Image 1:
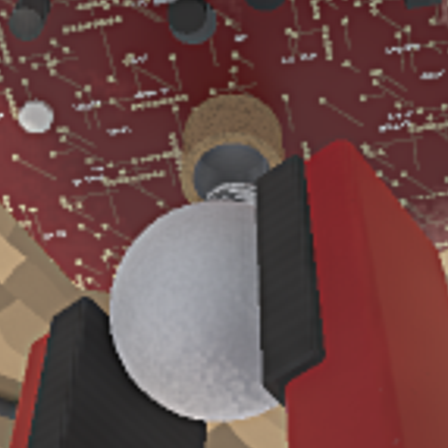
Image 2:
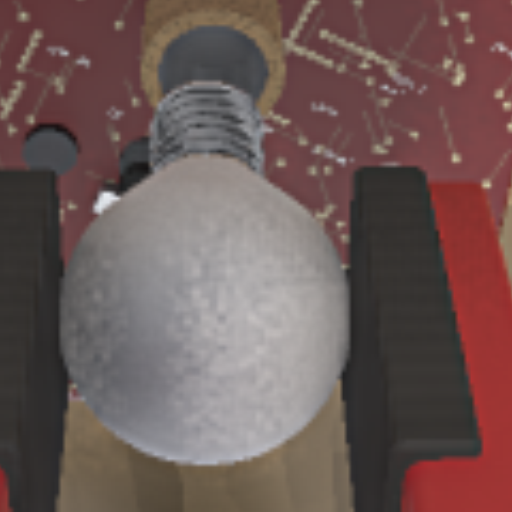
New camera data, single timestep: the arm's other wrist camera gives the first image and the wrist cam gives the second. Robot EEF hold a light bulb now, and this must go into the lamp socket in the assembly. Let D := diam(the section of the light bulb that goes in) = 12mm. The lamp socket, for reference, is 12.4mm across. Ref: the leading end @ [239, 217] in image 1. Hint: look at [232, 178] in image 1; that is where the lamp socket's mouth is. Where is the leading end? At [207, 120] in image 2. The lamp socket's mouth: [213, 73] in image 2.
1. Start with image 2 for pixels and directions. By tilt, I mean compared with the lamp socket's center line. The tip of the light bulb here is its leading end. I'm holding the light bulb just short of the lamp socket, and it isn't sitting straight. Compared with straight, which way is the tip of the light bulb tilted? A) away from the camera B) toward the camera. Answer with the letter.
B
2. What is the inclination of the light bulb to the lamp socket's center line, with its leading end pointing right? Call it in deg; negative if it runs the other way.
1
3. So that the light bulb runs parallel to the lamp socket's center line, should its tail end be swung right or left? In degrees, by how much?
1 degree right
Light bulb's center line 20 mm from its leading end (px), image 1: [225, 281]
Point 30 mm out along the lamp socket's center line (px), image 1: [232, 293]
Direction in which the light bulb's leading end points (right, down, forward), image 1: [0.12, -0.45, 0.89]
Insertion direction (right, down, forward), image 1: [0.02, -0.56, 0.83]
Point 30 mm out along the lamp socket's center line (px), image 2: [215, 229]
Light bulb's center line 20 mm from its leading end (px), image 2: [205, 256]
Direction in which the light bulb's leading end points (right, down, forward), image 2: [0.02, -0.70, 0.71]
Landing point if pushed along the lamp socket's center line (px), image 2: [206, 68]
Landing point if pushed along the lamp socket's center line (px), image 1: [239, 178]
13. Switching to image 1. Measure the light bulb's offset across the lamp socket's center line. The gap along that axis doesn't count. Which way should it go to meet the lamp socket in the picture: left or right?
Left
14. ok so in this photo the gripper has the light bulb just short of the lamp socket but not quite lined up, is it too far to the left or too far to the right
too far to the right
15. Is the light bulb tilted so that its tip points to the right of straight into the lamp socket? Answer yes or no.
yes
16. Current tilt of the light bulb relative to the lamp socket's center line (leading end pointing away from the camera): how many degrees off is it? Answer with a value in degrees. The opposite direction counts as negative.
8
